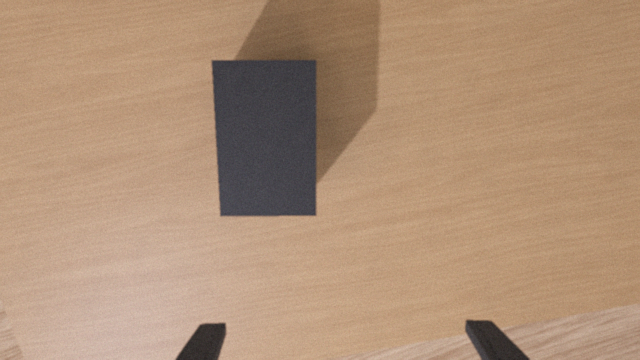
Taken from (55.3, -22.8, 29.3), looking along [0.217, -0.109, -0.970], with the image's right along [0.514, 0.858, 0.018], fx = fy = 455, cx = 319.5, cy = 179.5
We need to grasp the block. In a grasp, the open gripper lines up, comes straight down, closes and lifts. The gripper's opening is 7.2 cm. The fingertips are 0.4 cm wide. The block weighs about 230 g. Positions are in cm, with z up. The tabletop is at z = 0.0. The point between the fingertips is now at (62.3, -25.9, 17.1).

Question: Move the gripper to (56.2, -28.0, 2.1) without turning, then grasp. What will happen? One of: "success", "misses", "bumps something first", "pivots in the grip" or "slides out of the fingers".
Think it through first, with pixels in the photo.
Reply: Open fingertips: (185, 126) and (306, 125)
Their height above the table: 2.1 cm
Way in: a finger hits the block at (306, 139).
Answer: bumps something first

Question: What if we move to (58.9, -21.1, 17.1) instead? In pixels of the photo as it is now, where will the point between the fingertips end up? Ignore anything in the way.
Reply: (433, 149)
